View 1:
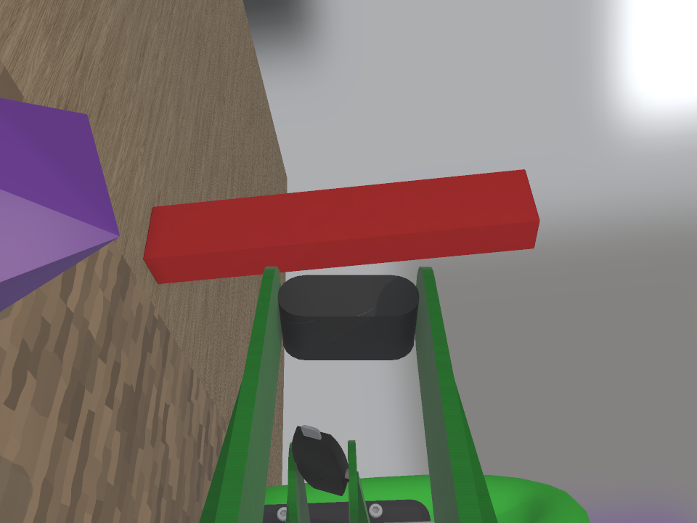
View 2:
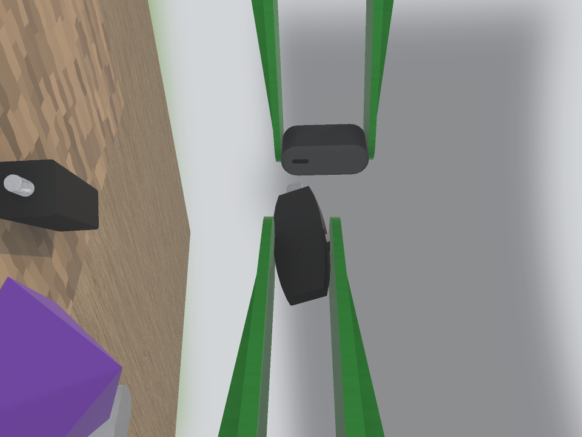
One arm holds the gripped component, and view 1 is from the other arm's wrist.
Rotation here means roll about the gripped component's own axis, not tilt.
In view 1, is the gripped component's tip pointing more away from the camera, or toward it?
toward

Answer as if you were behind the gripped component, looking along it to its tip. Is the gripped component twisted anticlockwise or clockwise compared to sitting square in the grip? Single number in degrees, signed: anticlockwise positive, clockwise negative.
19.3

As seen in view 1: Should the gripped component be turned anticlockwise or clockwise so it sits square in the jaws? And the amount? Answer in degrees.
anticlockwise, 19.3°

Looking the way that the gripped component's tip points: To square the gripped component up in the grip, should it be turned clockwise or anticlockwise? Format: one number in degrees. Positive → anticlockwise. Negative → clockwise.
-19.3

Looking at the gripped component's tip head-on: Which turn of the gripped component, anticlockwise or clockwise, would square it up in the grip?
anticlockwise
